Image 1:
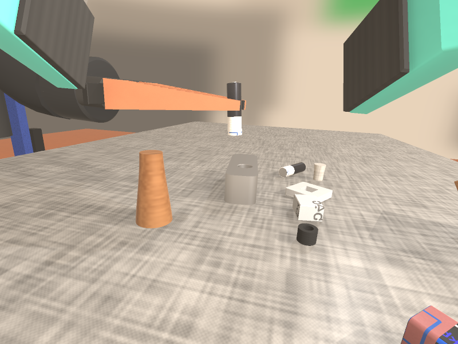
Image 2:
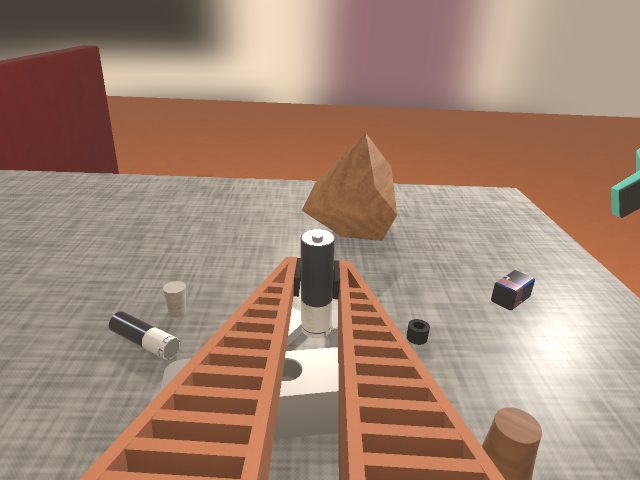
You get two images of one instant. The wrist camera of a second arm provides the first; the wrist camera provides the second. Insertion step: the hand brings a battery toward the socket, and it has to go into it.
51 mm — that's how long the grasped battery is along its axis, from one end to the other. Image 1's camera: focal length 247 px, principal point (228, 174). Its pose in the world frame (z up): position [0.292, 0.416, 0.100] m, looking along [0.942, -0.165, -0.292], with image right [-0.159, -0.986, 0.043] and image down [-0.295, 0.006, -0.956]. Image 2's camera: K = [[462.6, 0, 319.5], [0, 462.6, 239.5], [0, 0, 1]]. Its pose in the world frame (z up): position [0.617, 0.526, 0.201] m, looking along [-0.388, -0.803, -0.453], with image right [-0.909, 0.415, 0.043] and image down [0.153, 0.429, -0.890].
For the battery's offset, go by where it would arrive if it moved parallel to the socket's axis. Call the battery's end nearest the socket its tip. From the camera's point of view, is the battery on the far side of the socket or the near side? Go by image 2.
The near side

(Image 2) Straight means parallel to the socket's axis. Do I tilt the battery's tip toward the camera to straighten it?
Yes.

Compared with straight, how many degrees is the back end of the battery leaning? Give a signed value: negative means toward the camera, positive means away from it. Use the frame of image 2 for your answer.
-4°

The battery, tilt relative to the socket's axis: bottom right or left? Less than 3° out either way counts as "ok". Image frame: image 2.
ok

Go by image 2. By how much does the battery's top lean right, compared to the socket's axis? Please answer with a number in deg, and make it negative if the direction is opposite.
-2
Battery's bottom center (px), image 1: (234, 135)
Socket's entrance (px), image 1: (244, 166)
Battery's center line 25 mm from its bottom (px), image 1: (234, 109)
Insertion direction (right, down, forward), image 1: [-0.04, 0.96, 0.29]
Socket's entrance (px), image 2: (286, 369)
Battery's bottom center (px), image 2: (316, 328)
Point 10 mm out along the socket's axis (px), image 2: (286, 354)
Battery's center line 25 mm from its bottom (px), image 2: (317, 285)
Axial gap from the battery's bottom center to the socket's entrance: 35.0 mm
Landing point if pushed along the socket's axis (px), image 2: (313, 383)
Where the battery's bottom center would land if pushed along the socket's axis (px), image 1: (233, 168)
